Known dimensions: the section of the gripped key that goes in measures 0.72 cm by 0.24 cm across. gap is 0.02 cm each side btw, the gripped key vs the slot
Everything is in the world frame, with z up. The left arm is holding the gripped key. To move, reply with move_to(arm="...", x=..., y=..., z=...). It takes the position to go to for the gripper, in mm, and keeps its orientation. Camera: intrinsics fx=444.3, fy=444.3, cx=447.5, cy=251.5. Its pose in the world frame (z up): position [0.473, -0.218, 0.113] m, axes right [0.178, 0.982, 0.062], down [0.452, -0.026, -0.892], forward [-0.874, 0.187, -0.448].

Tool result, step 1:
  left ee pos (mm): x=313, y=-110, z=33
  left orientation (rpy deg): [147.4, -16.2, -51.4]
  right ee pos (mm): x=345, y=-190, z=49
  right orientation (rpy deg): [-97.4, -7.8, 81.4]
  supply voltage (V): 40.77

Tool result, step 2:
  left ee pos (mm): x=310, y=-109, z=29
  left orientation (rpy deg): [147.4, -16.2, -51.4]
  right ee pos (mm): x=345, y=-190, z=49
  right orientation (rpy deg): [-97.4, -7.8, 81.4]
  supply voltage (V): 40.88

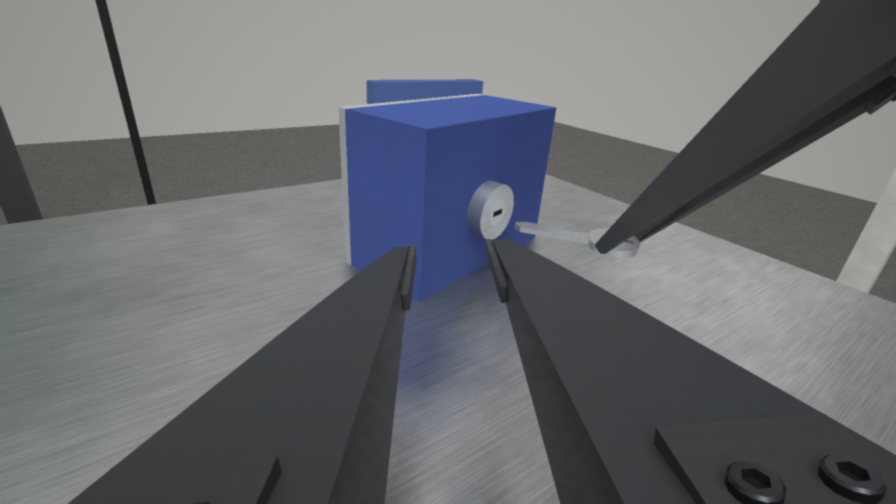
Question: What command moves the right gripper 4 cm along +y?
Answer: move_to(arm="right", x=345, y=-150, z=49)
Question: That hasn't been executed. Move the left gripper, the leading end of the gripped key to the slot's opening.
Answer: move_to(arm="left", x=303, y=-116, z=33)
